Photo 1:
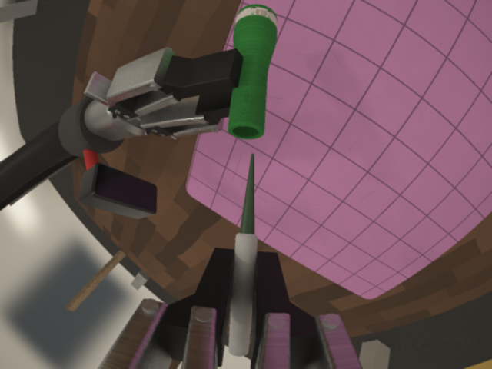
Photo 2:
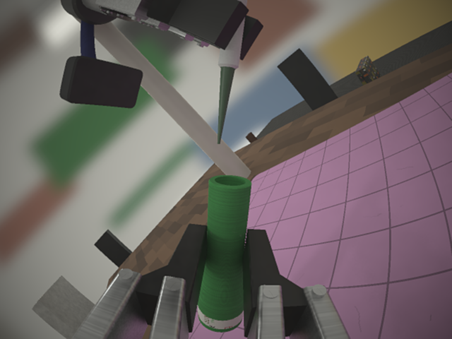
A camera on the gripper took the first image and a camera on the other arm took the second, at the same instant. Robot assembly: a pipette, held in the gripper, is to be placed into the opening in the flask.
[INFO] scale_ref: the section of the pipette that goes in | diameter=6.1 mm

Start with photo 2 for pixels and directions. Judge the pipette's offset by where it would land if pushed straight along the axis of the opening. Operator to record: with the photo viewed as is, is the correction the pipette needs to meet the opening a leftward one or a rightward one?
Rightward

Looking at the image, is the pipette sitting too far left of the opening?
Yes

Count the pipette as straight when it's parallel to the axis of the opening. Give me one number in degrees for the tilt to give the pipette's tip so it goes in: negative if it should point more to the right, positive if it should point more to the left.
-3.2°

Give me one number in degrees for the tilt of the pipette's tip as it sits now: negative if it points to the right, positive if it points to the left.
+3.2°

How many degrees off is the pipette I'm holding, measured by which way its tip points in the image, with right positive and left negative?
-3.2°

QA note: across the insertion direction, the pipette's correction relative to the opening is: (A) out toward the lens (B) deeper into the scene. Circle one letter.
A

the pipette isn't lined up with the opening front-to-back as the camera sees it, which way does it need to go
forward, toward the camera

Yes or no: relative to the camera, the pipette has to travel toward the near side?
Yes
